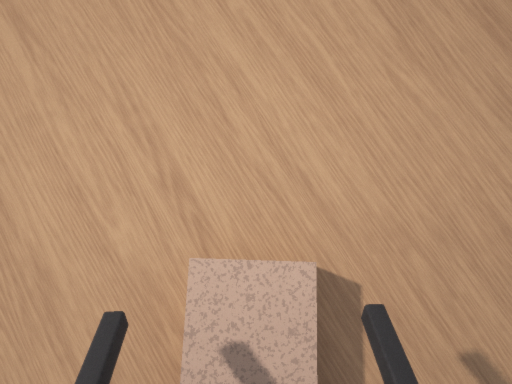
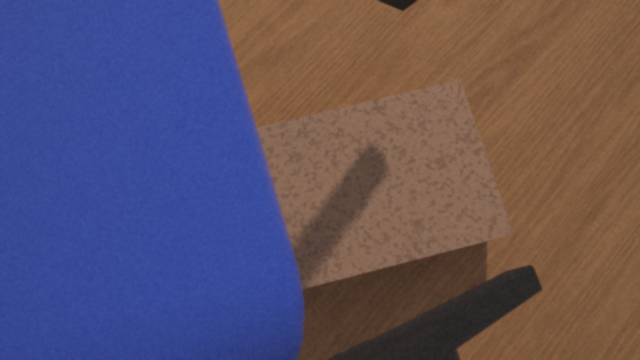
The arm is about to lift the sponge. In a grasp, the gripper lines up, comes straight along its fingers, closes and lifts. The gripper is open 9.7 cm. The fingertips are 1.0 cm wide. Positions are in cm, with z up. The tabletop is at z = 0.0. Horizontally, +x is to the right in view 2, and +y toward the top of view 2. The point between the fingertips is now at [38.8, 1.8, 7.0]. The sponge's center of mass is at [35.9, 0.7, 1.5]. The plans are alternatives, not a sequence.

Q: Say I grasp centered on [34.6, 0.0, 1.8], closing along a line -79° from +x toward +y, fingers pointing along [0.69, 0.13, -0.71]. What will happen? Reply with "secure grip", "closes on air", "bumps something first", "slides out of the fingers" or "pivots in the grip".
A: secure grip

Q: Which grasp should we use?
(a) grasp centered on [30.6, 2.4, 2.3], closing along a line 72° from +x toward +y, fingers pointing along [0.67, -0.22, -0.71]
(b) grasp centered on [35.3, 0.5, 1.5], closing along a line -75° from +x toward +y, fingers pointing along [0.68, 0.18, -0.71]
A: (b)

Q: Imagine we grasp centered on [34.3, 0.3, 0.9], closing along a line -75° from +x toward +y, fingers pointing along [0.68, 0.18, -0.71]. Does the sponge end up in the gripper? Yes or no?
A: Yes

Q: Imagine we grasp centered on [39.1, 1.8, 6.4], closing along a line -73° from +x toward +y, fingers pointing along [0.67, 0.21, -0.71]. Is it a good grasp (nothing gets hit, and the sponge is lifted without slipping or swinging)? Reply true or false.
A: false

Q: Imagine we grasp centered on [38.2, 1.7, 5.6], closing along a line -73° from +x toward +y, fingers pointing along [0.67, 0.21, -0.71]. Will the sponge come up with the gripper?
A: No

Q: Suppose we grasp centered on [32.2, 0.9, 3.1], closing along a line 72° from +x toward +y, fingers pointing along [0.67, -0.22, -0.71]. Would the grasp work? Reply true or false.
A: false

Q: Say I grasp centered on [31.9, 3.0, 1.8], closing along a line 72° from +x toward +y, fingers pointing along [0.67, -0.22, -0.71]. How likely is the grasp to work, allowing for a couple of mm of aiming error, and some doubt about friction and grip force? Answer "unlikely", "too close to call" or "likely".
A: unlikely

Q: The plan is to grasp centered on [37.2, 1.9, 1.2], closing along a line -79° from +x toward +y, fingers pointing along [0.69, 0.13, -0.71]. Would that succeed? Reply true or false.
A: true

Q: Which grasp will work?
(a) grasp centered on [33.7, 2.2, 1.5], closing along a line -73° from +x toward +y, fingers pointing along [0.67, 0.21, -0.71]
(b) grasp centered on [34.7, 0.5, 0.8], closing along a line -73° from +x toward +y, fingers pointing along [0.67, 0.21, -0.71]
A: (b)

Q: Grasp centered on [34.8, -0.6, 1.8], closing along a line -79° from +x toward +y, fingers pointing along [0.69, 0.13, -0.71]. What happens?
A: It's held firmly, and lifts cleanly.
